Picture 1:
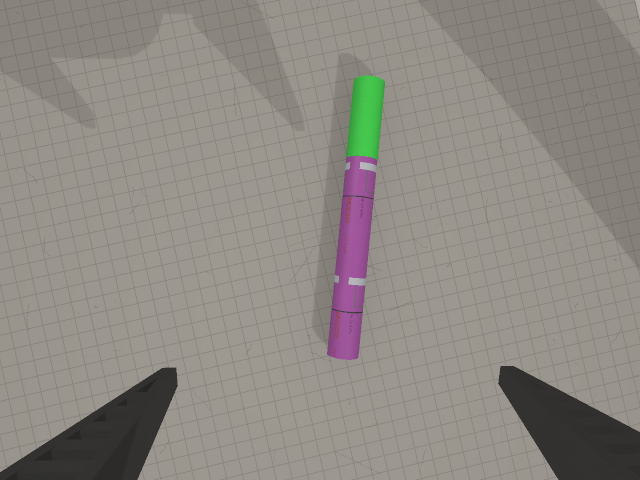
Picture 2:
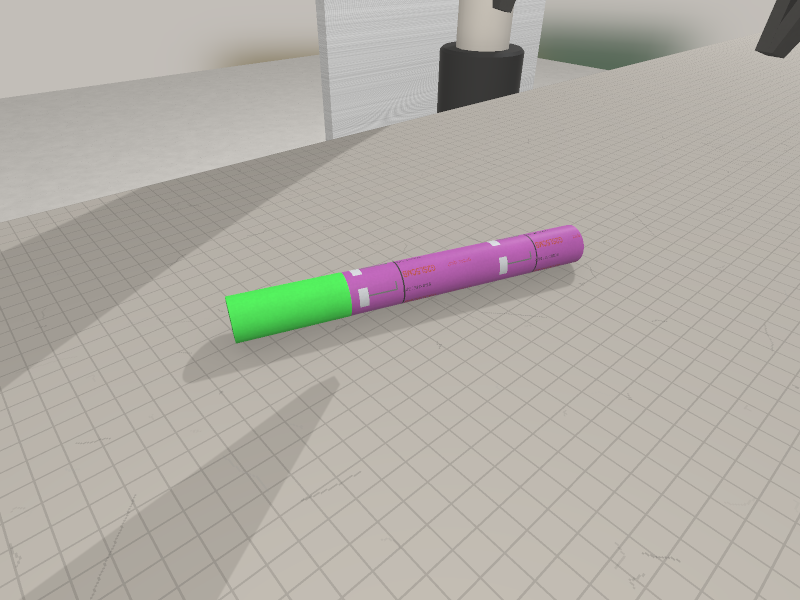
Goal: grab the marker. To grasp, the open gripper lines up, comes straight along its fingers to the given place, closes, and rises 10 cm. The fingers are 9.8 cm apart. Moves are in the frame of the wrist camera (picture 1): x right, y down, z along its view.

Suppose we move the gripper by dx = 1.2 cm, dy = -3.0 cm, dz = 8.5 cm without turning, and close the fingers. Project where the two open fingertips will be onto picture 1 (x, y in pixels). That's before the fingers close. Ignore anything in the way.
(258, 261) and (449, 262)

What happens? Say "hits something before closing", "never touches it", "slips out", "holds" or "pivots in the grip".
holds

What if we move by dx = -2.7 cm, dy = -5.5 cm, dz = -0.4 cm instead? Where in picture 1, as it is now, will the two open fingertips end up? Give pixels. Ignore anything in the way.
(80, 190) and (414, 193)

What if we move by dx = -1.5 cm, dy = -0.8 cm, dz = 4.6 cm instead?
(178, 320) and (414, 320)

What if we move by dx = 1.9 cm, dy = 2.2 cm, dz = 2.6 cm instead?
(254, 412) and (520, 410)

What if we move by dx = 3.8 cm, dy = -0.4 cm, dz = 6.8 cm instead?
(309, 318) and (516, 318)

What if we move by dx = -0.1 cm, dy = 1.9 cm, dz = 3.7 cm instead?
(207, 392) and (455, 391)

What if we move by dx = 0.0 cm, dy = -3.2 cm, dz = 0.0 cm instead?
(177, 269) and (499, 270)

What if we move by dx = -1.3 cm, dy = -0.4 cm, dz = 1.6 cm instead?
(155, 348) and (442, 347)
